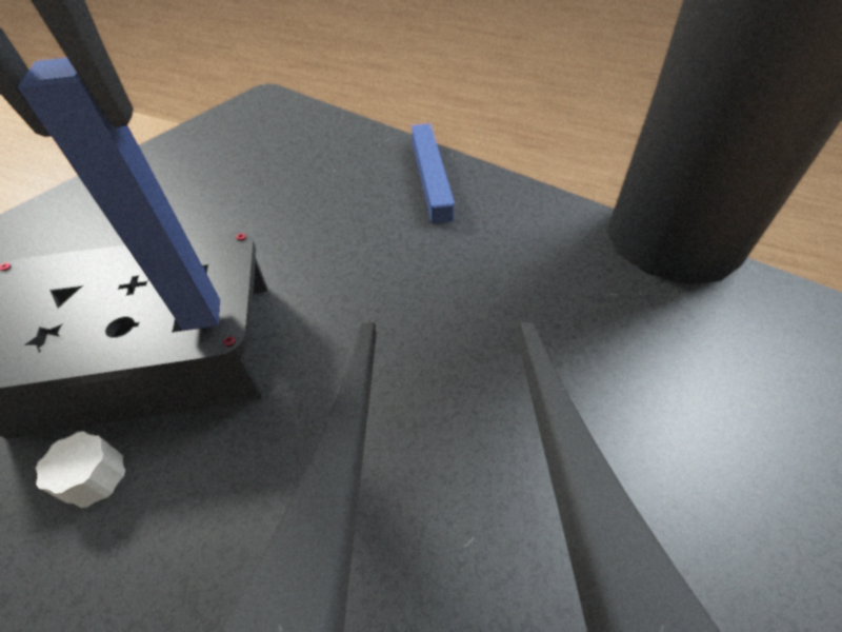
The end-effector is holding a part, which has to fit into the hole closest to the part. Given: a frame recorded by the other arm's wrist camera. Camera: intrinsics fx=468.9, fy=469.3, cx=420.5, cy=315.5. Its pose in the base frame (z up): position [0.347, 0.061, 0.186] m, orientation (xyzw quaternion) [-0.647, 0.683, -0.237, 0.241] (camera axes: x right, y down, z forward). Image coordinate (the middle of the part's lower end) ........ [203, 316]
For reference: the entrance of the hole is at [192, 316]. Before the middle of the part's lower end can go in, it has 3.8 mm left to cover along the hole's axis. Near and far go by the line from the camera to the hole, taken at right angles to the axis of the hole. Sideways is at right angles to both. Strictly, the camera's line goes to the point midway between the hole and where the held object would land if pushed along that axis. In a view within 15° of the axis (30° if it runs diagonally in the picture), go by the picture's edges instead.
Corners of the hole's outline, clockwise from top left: [176, 306], [211, 301], [207, 327], [171, 332]
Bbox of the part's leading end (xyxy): [186, 302, 219, 330]
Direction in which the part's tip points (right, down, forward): [0.02, 0.64, 0.77]
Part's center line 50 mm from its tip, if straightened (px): [143, 217]
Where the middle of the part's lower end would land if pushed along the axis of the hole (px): [206, 322]

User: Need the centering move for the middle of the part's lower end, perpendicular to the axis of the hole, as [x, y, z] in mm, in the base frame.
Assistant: [3.4, 6.8, 0.0]

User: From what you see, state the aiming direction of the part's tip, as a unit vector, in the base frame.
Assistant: [0.00, 0.00, -1.00]

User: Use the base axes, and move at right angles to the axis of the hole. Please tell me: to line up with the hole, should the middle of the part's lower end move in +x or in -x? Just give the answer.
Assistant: +x

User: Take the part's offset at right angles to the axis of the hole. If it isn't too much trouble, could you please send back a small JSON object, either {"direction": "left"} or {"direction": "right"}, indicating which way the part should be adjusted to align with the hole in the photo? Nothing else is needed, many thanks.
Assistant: {"direction": "left"}

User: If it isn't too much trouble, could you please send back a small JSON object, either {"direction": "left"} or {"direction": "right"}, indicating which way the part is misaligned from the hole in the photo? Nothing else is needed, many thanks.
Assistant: {"direction": "right"}

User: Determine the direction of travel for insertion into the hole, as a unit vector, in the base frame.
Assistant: [0.00, 0.00, -1.00]

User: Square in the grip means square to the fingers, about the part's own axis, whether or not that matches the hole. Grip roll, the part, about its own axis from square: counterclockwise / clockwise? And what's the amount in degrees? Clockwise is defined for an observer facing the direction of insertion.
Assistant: Counterclockwise, 5 degrees

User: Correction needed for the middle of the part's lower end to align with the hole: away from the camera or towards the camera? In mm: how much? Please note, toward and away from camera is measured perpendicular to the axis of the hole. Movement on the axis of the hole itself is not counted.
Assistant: Away, 6.7 mm

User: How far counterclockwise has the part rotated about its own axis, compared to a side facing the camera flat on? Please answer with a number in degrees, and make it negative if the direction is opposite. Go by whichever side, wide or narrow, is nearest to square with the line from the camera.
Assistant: -25
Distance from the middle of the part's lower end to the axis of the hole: 7.6 mm
